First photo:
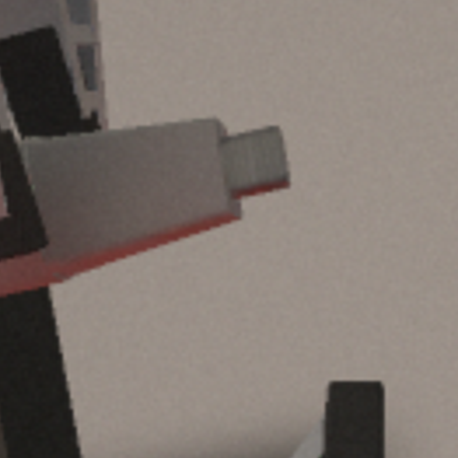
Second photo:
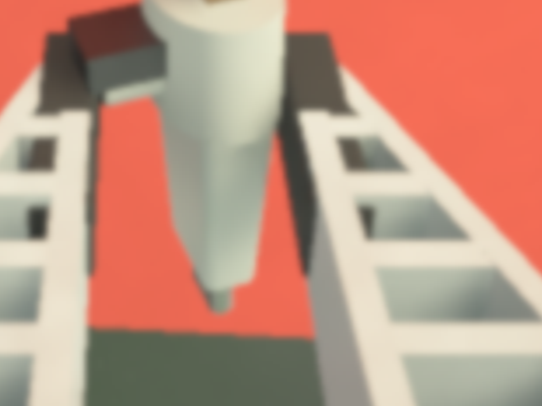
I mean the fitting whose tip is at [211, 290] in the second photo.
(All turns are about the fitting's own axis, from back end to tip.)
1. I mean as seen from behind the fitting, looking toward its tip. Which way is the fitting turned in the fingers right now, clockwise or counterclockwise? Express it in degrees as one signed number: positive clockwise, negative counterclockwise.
-18
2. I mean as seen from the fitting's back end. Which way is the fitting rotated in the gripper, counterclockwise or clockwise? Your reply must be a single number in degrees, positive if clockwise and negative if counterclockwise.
-18
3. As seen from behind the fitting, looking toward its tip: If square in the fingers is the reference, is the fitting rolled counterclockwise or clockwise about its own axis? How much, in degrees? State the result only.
counterclockwise, 18°
